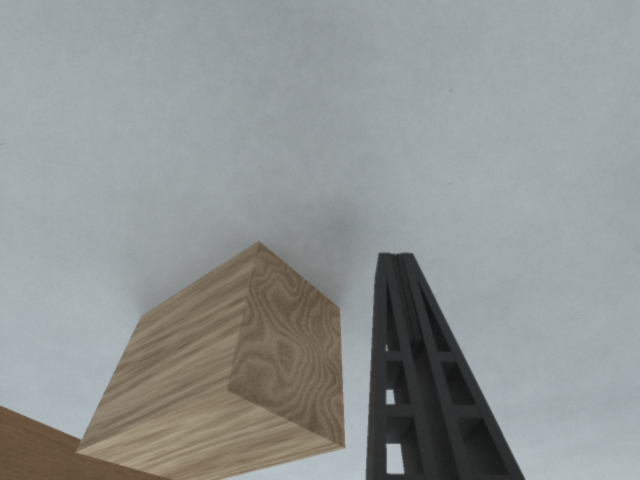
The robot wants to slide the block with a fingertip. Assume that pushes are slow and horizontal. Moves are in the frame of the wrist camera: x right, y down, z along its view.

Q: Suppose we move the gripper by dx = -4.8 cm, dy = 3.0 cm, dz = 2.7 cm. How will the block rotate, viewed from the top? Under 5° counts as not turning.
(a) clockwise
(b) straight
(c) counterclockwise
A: c
